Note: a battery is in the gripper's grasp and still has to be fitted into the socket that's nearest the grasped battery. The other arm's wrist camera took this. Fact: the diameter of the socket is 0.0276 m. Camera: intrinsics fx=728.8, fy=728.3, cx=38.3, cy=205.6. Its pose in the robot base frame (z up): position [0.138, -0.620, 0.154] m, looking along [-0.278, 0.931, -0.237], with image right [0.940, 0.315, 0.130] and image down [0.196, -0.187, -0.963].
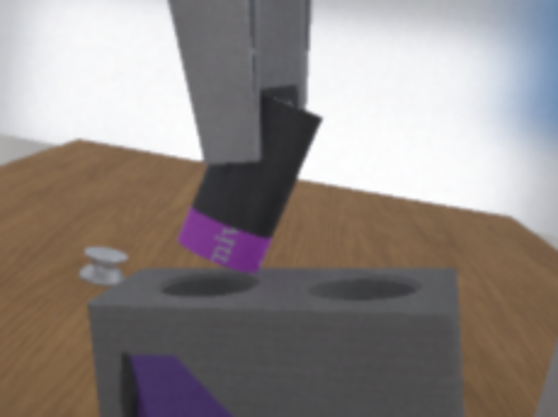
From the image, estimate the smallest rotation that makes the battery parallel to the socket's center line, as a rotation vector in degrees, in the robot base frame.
[2, -26, 2]
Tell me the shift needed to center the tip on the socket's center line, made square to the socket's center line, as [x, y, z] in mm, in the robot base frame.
[-2.9, -6.8, -0.5]
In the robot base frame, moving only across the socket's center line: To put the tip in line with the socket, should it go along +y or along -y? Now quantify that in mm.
Hard to tell from this view: somewhere between 15 mm -y and 3 mm -y. A closer look or another angle would help.
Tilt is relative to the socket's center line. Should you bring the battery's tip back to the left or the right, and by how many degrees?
The right, 26°
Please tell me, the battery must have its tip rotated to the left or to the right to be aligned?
To the right.
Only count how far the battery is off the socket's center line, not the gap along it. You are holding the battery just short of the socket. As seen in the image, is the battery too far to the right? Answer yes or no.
Yes
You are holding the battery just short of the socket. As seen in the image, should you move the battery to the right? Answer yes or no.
No
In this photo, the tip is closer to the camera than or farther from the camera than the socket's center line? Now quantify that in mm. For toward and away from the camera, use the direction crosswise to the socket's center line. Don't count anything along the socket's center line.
Can't tell exactly from this view: probably between 1 mm closer and 12 mm farther. I'd look again from closer, or from another side.
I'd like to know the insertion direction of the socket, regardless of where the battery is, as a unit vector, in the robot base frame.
[0.27, -0.05, -0.96]
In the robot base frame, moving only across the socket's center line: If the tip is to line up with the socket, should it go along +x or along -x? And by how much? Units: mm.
3 mm -x
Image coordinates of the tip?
(216, 255)
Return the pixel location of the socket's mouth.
(206, 284)
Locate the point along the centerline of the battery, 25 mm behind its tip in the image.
(248, 180)
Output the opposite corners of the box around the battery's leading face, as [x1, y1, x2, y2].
[177, 238, 257, 274]
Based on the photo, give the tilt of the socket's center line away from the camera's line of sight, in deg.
77
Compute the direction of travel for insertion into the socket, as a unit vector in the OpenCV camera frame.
[0.11, 0.99, 0.11]
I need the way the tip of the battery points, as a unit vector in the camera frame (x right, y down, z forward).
[-0.33, 0.92, 0.20]
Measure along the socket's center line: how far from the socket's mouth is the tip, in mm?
7 mm
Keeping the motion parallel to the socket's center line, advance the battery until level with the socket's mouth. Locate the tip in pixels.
(218, 278)
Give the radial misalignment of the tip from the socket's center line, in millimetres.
7
